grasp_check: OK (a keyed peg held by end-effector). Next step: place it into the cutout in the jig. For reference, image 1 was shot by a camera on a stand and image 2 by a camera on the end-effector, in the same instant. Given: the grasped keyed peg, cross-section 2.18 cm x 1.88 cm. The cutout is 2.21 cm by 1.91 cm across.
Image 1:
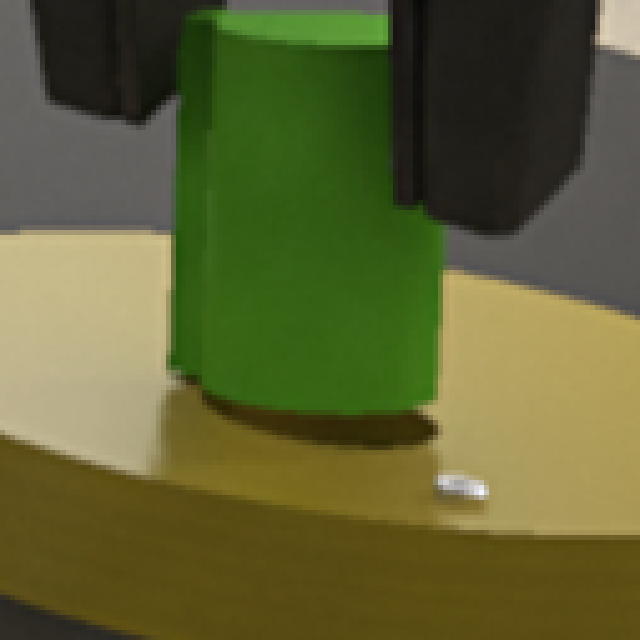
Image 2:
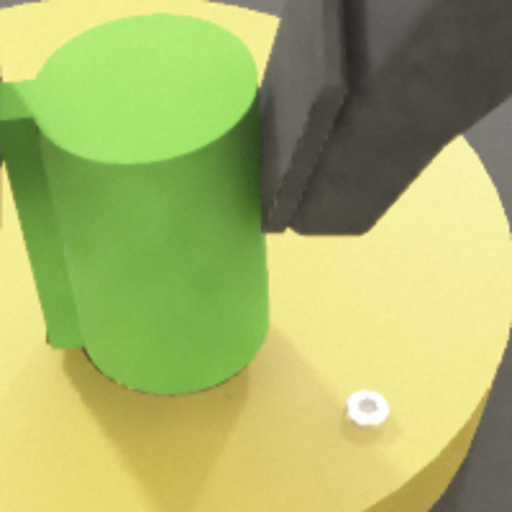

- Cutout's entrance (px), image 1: (319, 412)
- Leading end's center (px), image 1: (318, 388)
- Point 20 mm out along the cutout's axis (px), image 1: (355, 174)
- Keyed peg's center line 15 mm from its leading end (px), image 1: (327, 205)
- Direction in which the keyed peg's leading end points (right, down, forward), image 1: [-0.02, 0.99, 0.14]
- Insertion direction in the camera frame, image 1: [-0.10, 0.97, 0.21]
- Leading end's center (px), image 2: (175, 319)
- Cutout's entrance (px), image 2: (169, 321)
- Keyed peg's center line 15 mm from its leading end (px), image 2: (160, 211)
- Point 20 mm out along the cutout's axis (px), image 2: (173, 176)
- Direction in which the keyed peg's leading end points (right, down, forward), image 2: [0.15, 0.60, 0.79]
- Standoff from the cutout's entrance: 2 mm
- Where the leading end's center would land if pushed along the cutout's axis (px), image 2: (174, 335)
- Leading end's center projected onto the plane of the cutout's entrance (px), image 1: (314, 417)
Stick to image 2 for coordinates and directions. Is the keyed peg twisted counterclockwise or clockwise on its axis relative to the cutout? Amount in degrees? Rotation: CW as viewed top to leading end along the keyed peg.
0°
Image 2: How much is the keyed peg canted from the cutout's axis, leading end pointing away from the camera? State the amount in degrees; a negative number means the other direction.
0
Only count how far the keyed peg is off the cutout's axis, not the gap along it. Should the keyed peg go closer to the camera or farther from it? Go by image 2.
Farther
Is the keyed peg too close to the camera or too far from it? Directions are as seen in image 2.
Too close
